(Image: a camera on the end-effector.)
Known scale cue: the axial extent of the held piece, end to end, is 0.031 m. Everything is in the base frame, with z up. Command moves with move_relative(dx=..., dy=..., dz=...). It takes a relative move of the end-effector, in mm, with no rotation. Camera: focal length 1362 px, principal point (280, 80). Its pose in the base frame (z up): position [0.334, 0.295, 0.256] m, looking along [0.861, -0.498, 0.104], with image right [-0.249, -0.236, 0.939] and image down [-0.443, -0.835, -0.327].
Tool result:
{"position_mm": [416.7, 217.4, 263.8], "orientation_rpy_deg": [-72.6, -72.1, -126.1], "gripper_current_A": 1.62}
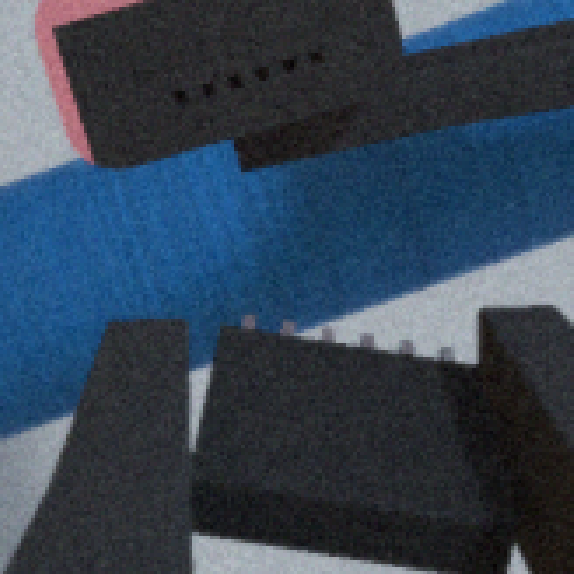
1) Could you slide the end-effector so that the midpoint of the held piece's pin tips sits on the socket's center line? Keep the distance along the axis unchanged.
move_relative(dx=5.4, dy=14.8, dz=-1.6)
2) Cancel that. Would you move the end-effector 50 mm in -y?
move_relative(dx=0.0, dy=-50.0, dz=0.0)
